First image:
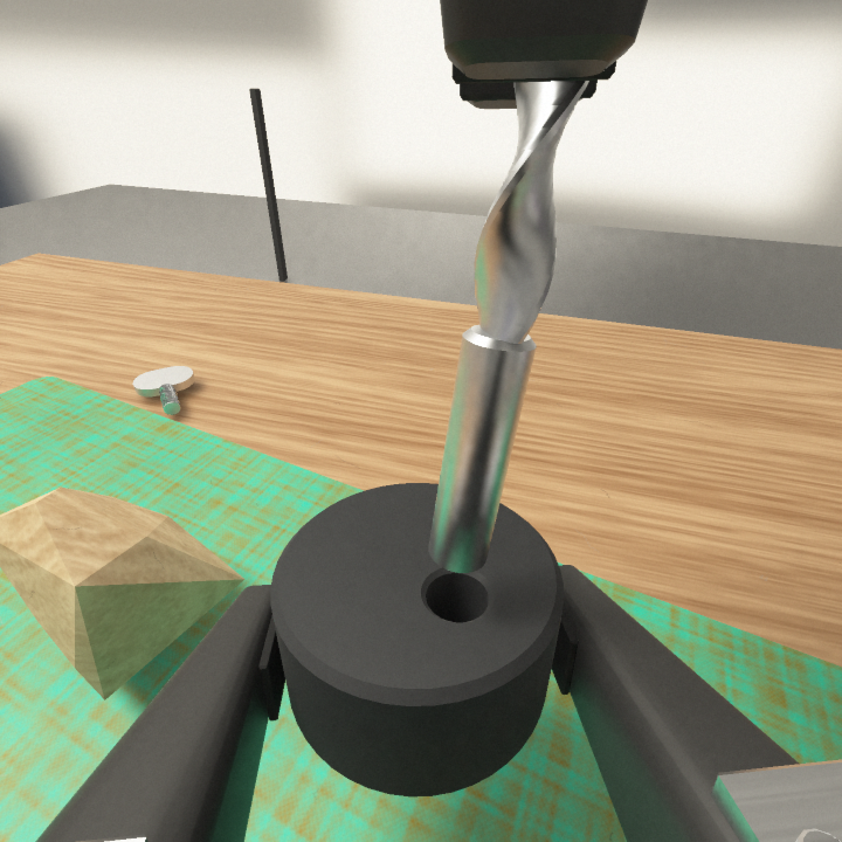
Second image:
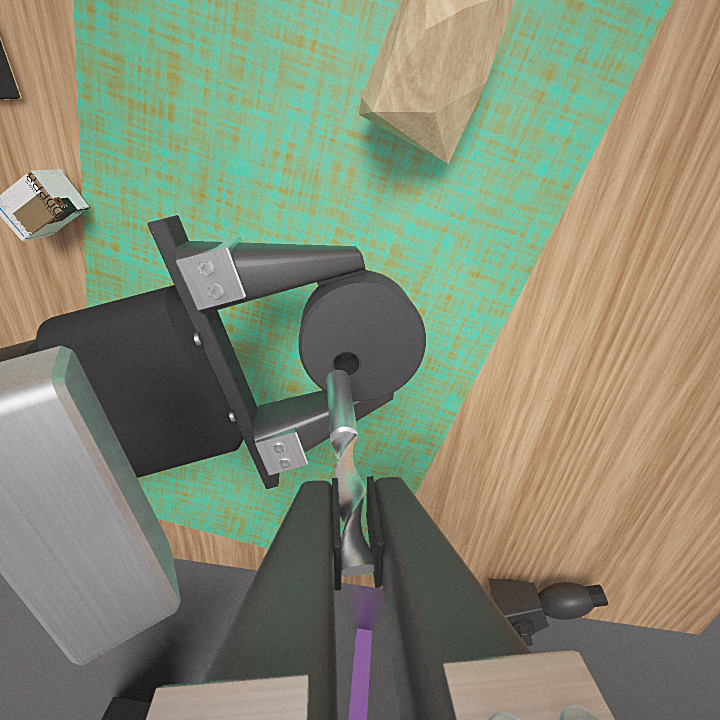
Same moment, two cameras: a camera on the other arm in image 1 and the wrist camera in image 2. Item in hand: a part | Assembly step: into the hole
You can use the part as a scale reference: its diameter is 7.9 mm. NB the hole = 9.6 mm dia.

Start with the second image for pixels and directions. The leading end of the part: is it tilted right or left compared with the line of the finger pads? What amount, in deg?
left, 2°

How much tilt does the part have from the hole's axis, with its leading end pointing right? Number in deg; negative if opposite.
-1

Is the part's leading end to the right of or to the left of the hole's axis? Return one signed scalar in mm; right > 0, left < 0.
-4

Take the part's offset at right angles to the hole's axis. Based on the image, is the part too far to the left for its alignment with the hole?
Yes

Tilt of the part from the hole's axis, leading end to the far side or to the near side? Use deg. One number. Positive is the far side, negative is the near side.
-7

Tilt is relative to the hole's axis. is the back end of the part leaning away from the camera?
yes

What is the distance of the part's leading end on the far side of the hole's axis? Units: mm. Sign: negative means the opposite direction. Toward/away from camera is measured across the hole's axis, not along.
0

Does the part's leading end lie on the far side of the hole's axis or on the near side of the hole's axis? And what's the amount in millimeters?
0 mm
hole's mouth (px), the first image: [457, 592]
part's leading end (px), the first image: [456, 555]
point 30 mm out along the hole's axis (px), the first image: [466, 414]
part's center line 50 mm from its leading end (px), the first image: [542, 120]
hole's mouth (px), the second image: [346, 365]
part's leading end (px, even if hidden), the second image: [337, 378]
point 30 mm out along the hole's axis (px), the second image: [351, 408]
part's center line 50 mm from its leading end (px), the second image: [350, 494]
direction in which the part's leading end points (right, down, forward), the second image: [-0.11, -0.52, 0.85]
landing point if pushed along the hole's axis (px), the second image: [337, 365]
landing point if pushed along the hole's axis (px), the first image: [454, 611]
